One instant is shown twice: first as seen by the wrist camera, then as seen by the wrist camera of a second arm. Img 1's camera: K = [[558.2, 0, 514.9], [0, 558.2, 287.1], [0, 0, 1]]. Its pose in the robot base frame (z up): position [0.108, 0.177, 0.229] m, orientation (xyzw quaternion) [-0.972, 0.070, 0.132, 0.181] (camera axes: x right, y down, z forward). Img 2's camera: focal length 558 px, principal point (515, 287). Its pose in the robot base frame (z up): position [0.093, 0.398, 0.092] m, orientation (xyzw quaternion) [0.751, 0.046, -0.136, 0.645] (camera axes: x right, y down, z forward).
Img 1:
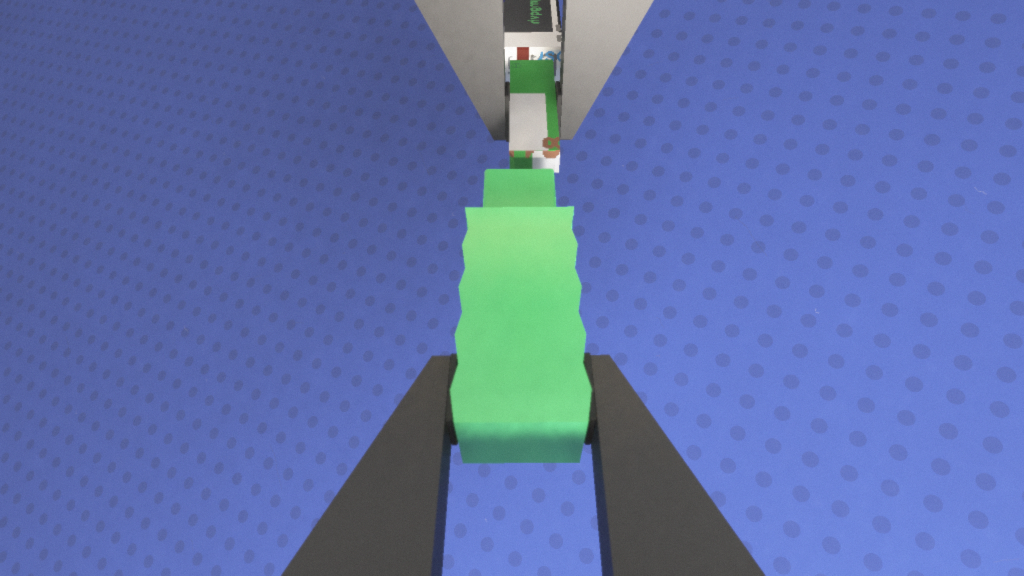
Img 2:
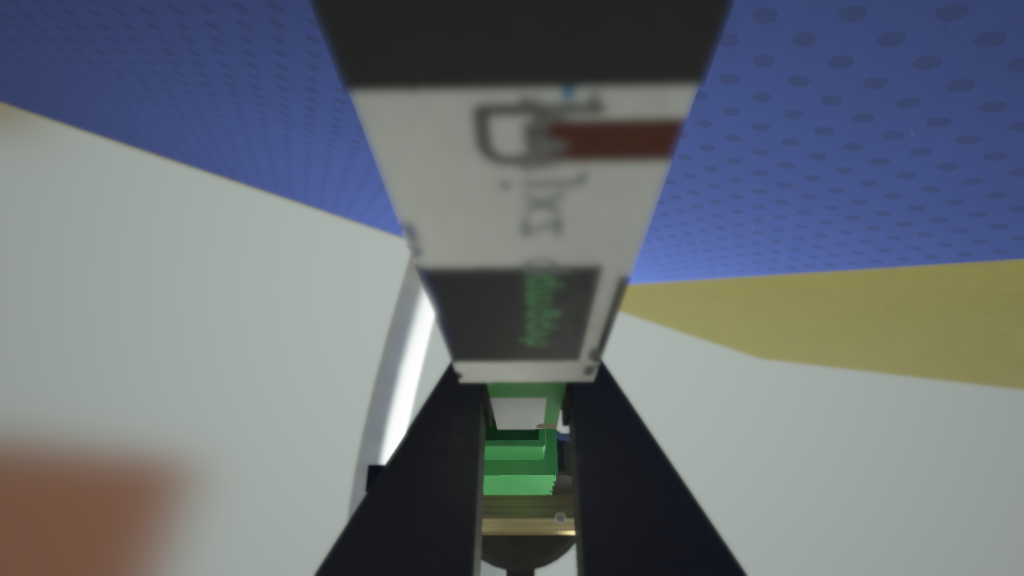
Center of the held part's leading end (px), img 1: (519, 185)
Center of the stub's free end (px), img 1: (534, 164)
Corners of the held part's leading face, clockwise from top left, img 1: (484, 168), (554, 167), (552, 202), (486, 202)
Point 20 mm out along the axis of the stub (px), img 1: (536, 216)
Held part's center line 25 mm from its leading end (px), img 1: (519, 256)
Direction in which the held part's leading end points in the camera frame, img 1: [0.00, -0.78, 0.63]
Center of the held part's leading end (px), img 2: (510, 422)
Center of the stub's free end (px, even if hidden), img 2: (526, 414)
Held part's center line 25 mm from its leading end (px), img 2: (512, 442)
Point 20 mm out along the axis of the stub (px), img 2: (527, 432)
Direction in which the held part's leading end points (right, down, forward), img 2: [-0.02, -0.45, -0.89]
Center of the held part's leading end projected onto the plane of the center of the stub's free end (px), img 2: (509, 414)
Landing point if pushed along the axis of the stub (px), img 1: (519, 164)
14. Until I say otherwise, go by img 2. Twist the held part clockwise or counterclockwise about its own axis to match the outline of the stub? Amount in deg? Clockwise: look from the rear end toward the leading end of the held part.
0 degrees
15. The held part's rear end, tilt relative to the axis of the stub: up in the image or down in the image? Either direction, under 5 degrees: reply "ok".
ok
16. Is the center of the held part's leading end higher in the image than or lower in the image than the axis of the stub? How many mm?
0 mm
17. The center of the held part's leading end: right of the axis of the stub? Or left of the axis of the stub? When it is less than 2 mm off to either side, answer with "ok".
Left
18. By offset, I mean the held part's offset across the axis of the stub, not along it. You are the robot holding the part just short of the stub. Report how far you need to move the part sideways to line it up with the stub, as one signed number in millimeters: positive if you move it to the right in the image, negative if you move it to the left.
+4 mm
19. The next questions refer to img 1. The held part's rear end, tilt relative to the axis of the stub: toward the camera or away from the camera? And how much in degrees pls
0 degrees
